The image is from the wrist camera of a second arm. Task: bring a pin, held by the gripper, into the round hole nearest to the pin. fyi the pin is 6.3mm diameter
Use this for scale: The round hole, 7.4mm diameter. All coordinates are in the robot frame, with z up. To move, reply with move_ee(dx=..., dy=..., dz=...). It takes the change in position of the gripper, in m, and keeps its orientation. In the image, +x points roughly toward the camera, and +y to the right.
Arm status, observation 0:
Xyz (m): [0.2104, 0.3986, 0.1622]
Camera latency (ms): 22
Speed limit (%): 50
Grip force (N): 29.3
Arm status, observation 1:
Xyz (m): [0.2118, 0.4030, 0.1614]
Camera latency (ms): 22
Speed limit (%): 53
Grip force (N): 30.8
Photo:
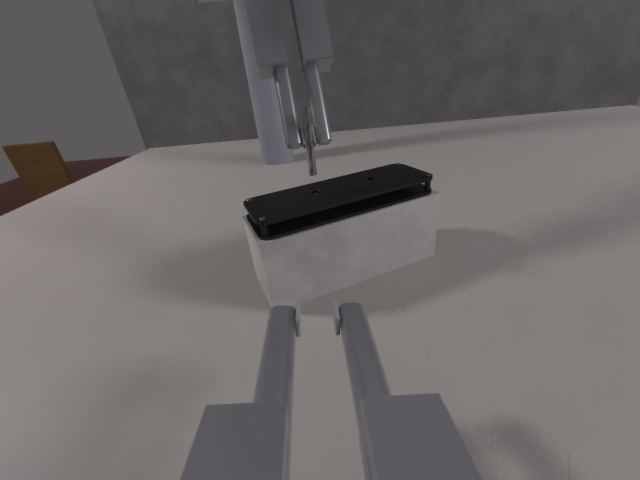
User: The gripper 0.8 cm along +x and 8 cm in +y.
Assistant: move_ee(dx=0.0080, dy=0.0800, dz=0.0000)
